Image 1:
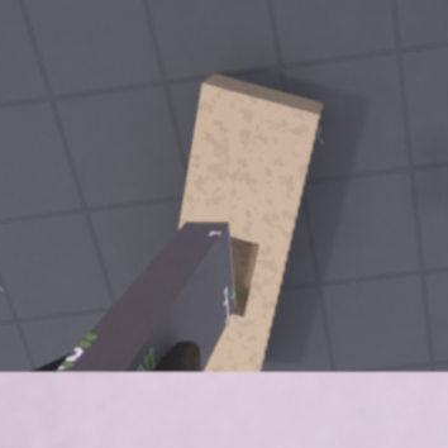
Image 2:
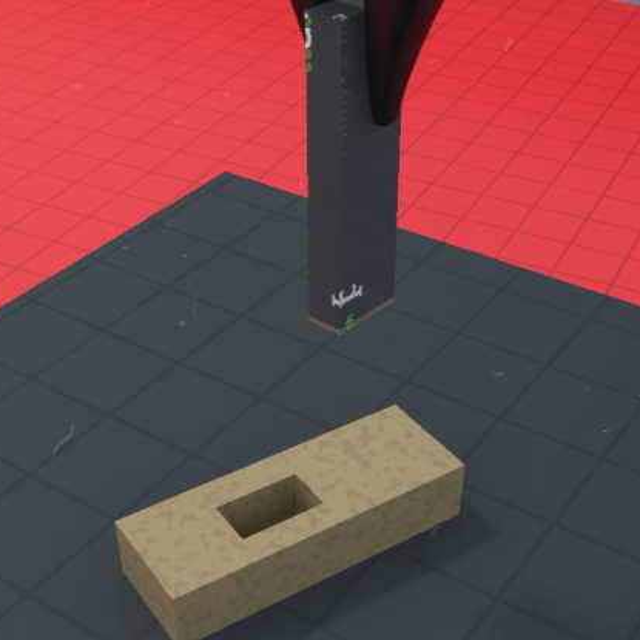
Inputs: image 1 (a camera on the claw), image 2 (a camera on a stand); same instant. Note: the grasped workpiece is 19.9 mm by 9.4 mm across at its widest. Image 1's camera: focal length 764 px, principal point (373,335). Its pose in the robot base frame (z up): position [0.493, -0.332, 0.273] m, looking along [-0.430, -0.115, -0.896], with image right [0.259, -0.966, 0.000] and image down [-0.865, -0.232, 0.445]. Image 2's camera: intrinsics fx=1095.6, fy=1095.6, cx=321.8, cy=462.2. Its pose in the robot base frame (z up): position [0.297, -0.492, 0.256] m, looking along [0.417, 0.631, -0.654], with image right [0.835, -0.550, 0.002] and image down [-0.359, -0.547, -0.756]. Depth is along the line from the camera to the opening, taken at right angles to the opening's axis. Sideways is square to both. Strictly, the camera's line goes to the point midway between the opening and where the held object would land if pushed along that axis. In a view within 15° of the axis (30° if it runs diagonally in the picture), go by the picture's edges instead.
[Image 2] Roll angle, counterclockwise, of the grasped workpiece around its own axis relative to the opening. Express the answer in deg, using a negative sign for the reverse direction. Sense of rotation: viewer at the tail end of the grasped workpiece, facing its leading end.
15.0
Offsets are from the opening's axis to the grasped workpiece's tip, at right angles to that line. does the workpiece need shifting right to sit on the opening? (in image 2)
no
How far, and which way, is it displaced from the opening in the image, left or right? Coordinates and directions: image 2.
20.7 mm right
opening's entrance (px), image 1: (228,275)
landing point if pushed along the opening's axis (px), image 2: (348,472)
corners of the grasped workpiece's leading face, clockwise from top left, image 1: (186,220), (229,221), (236,305), (195,305)
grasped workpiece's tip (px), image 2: (352,311)
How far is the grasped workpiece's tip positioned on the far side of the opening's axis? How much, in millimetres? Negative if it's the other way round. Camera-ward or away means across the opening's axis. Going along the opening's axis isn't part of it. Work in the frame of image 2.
12.6
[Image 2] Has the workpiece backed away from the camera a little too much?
Yes
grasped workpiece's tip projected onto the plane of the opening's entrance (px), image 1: (245,199)
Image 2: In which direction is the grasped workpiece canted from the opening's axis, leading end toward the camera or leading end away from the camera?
toward
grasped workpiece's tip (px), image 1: (212,264)
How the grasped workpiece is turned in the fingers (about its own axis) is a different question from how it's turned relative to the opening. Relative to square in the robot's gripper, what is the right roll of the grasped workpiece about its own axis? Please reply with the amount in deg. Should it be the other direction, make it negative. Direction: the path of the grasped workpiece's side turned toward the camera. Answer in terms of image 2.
0.0
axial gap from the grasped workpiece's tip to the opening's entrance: 50.8 mm
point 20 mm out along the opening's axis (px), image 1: (216,303)
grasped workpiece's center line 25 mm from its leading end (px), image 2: (353,214)
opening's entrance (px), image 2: (269,505)
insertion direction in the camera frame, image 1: [0.00, -0.44, 0.90]
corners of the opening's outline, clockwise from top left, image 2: (215,507), (295,473), (323,503), (242,539)
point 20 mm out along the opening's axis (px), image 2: (267,446)
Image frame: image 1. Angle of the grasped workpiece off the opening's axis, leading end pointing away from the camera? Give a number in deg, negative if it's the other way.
0.3
